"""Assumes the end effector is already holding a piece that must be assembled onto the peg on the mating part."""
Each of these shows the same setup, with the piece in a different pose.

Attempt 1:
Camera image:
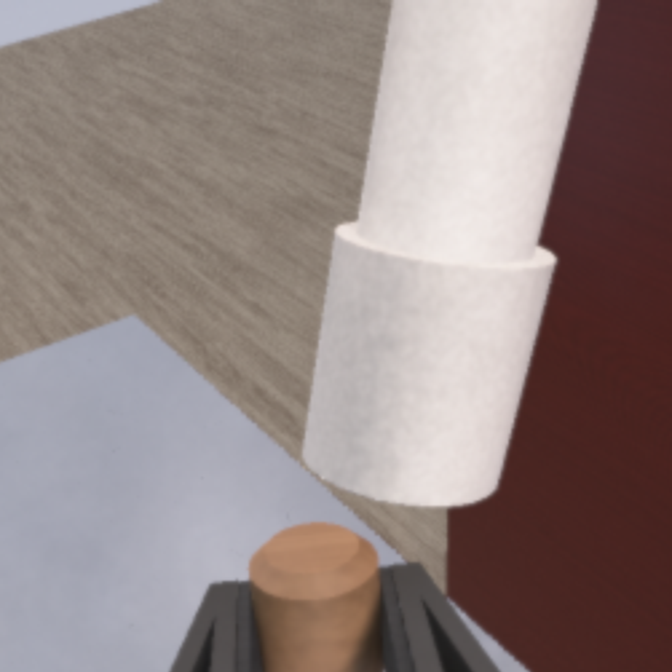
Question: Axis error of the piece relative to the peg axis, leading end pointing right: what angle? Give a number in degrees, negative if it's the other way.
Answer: -13
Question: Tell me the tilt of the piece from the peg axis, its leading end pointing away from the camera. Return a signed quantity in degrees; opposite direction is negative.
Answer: -6
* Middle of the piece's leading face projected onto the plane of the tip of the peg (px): (399, 507)
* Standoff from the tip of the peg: 5 mm

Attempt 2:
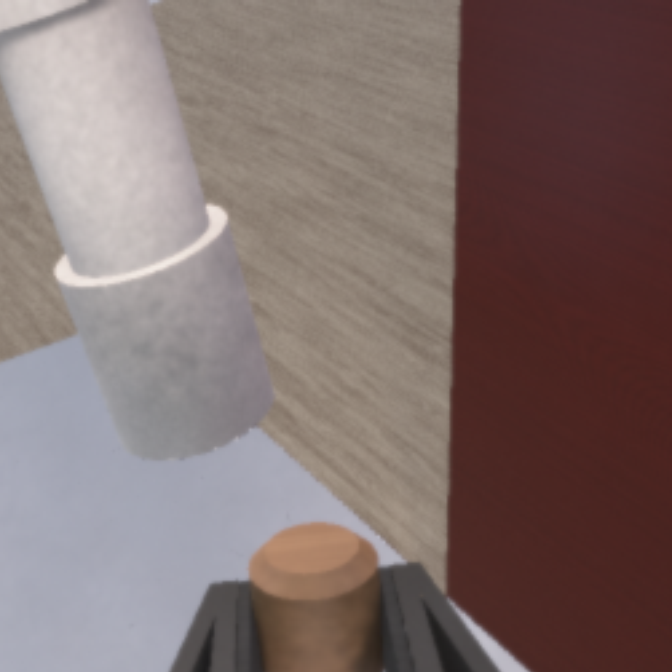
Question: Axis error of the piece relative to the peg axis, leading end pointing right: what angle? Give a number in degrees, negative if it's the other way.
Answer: 8
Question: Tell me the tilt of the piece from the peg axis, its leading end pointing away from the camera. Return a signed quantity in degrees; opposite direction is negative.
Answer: 3
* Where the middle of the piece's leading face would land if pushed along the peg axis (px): (199, 436)
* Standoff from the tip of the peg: 3 mm

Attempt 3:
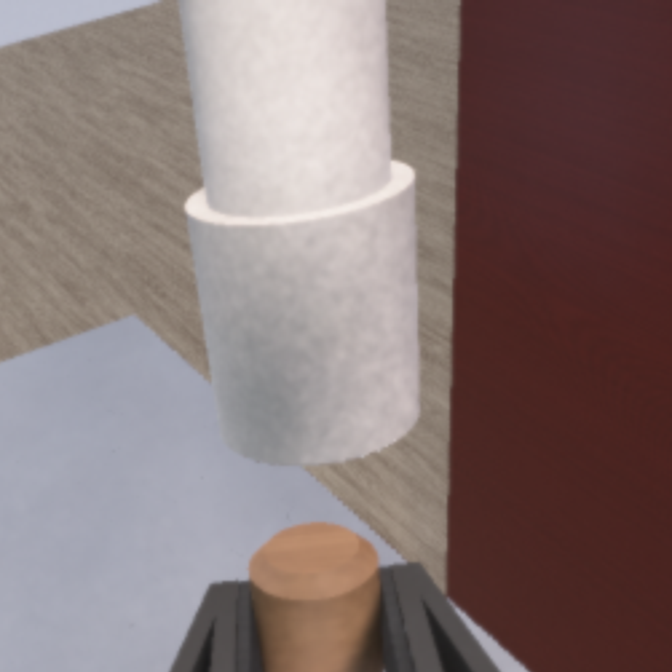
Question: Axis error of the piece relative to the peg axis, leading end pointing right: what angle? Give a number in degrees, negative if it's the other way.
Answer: 0
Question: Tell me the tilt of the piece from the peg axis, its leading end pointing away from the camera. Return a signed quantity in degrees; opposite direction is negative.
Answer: 0
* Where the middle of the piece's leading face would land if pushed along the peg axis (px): (325, 513)
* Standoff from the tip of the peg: 12 mm

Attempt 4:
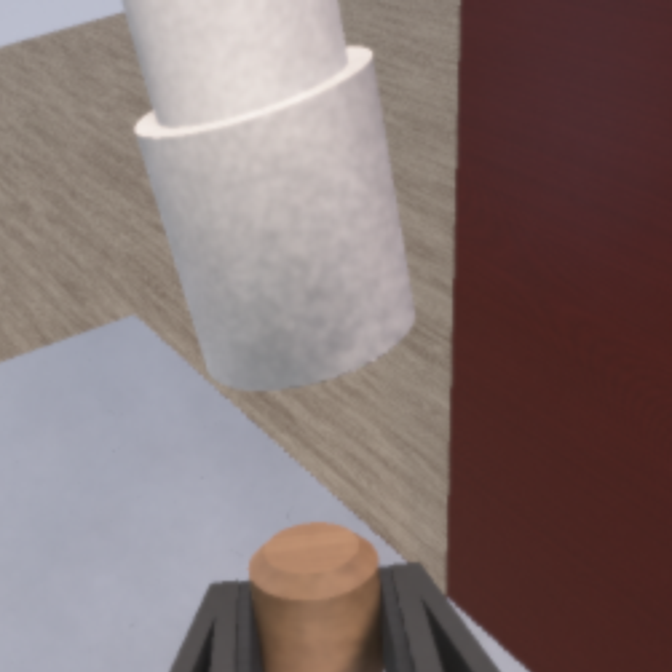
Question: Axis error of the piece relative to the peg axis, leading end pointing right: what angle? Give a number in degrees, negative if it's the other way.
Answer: 8
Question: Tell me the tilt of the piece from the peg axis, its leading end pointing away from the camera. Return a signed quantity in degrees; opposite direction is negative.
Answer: 2
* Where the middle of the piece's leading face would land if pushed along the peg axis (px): (324, 518)
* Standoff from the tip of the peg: 21 mm

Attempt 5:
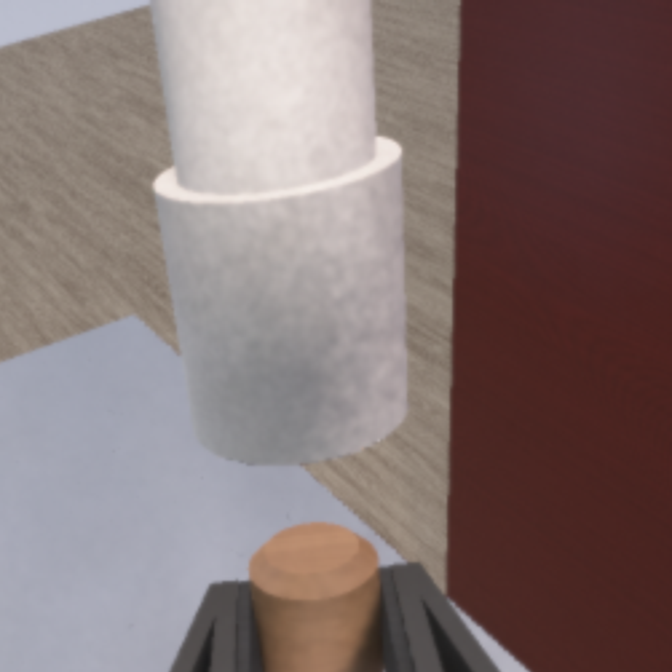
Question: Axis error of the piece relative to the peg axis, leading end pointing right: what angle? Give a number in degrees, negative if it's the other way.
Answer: 0
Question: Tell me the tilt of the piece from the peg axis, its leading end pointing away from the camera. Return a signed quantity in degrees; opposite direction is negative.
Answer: 0
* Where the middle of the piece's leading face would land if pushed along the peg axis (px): (311, 547)
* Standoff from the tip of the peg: 15 mm

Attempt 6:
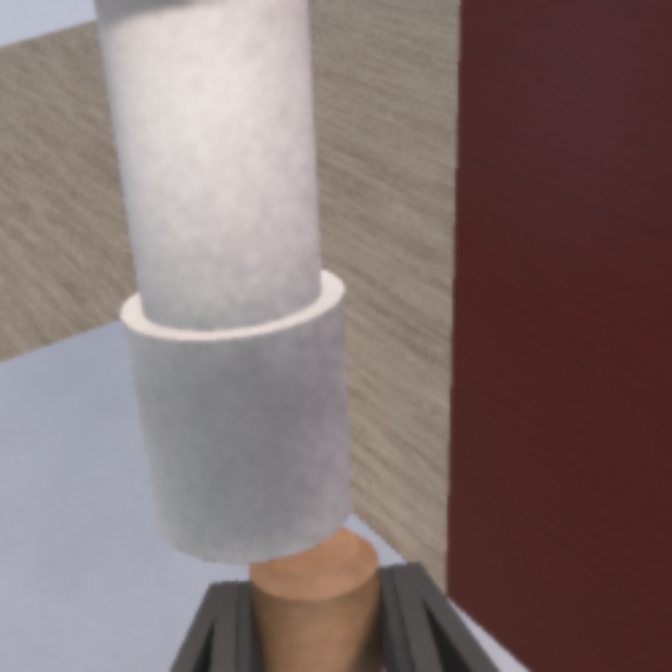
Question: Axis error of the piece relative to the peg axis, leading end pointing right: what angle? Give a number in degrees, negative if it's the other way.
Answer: -1
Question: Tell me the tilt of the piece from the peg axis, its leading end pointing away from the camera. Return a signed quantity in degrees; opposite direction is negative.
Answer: -1
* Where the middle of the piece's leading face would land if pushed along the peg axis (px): (257, 541)
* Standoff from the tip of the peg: 4 mm

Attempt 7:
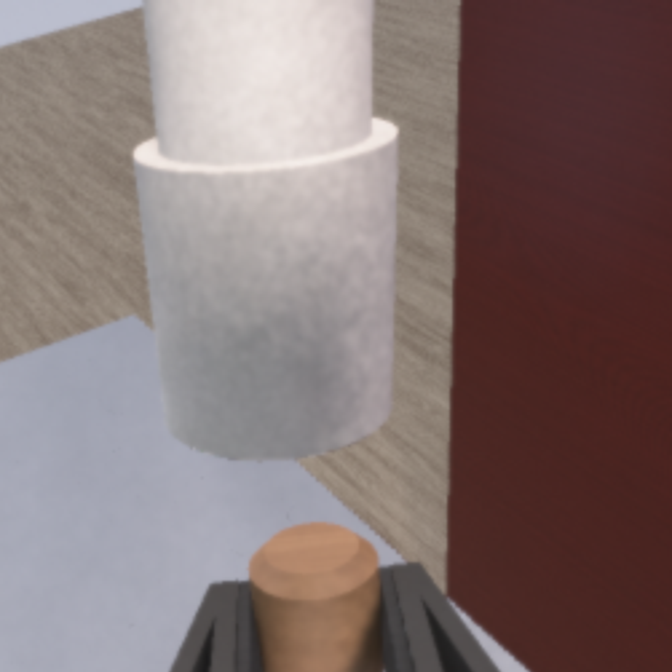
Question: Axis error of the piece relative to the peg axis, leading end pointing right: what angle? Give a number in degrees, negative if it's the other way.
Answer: -3
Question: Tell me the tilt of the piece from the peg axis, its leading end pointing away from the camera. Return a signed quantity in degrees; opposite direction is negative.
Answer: -1
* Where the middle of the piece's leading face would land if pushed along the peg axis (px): (294, 573)
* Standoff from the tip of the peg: 19 mm

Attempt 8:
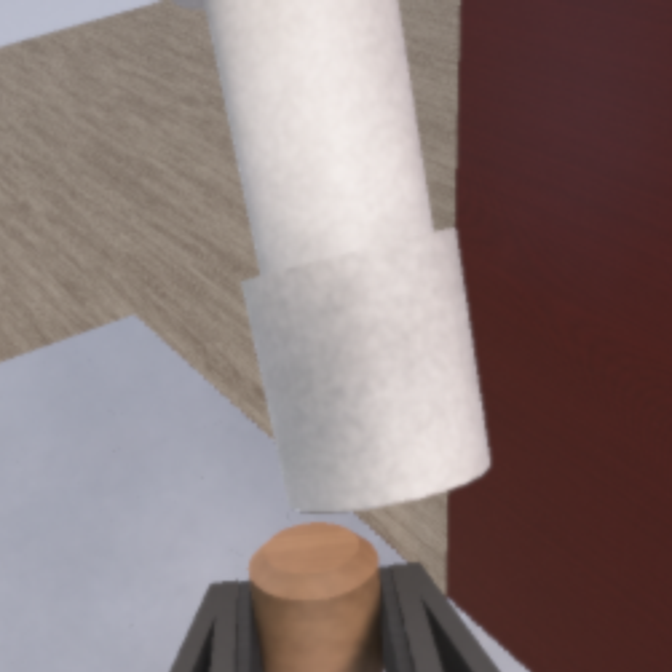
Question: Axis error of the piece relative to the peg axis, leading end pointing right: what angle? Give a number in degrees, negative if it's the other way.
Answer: 7
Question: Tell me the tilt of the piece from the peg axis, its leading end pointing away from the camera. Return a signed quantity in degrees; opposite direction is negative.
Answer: -18
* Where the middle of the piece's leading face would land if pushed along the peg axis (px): (389, 529)
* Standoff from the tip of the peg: 6 mm
